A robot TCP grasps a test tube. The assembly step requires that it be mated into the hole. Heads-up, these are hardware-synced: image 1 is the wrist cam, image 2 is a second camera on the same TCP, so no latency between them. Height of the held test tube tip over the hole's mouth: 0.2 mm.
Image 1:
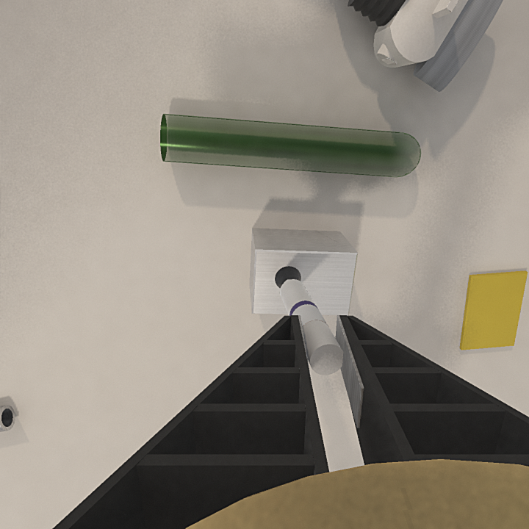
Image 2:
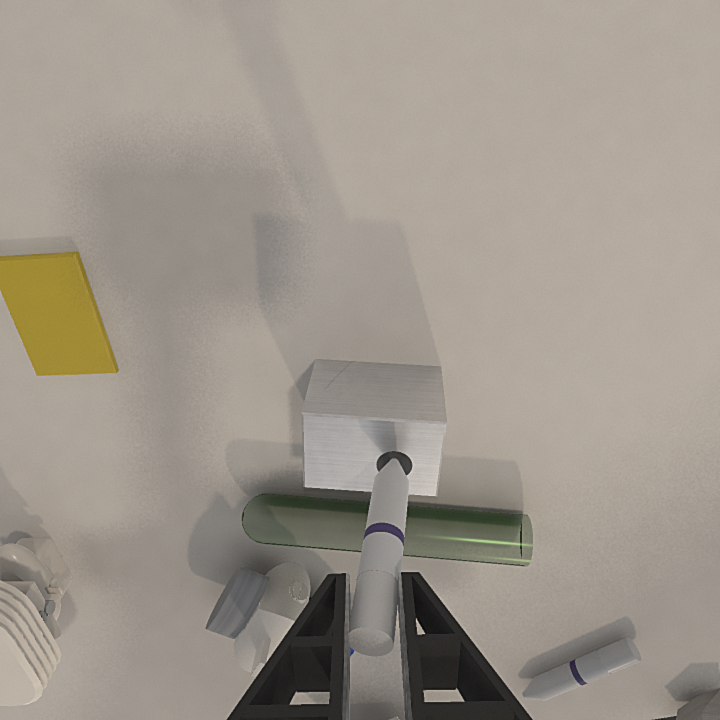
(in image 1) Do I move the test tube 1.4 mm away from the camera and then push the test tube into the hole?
Not yet. That move goes the wrong way. Tilt the test tube's rear end 4° left, pivoting on its tip. Move the test tube 1.4 mm towards the camera. Then slide it straight in.
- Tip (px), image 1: (287, 282)
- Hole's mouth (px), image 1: (288, 278)
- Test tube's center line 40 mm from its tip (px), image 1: (317, 340)
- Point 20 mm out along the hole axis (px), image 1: (295, 304)
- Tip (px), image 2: (394, 461)
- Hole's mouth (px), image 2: (394, 465)
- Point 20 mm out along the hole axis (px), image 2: (392, 524)
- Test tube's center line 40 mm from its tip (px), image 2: (375, 598)
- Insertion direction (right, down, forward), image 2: [0.07, -0.50, 0.86]
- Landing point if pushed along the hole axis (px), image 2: (394, 461)
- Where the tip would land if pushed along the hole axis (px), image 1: (287, 282)
